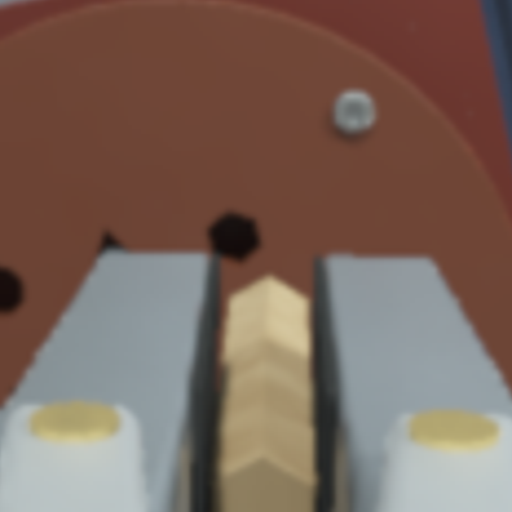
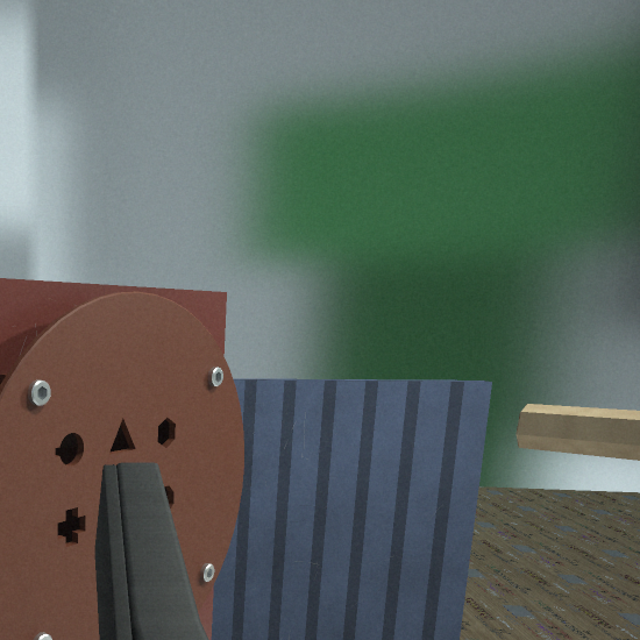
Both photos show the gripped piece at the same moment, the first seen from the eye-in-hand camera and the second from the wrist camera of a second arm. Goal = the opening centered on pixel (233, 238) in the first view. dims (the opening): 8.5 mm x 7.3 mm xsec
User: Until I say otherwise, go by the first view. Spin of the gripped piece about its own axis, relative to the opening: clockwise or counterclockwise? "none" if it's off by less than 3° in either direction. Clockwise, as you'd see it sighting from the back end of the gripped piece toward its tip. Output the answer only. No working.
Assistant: Clockwise
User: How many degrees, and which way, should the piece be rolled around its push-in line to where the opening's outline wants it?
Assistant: 14° counterclockwise.
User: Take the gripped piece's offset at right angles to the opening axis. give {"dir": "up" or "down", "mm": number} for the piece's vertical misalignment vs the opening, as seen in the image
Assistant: {"dir": "up", "mm": 11}
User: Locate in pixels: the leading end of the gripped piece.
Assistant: (268, 319)
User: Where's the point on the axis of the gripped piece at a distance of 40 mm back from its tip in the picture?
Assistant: (262, 483)
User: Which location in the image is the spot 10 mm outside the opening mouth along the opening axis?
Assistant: (231, 256)
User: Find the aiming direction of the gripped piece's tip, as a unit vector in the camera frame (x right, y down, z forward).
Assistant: [0.03, -0.19, 0.98]
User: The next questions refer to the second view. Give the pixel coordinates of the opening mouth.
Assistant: (166, 432)
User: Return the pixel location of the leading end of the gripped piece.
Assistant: (522, 425)
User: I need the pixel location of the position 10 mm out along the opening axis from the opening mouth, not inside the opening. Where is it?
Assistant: (198, 437)
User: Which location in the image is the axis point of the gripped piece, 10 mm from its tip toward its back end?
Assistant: (593, 431)
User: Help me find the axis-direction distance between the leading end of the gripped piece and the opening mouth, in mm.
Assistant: 75 mm
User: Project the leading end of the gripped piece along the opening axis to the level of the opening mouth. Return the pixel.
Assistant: (185, 396)
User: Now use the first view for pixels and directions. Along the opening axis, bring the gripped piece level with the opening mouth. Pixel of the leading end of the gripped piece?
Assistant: (270, 163)
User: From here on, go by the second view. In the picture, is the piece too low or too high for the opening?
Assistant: It's too high in the picture.
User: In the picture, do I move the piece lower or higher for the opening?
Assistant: Move it lower in the picture.
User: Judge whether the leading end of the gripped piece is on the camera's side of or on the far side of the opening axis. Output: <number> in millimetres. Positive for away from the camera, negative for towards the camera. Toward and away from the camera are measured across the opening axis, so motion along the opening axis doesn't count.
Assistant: +6
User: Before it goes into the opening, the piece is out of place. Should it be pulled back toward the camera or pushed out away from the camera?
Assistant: Pulled back
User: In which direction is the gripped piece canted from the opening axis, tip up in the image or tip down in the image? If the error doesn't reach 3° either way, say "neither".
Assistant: neither
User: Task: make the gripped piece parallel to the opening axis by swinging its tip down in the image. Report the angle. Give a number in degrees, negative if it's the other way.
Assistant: 0
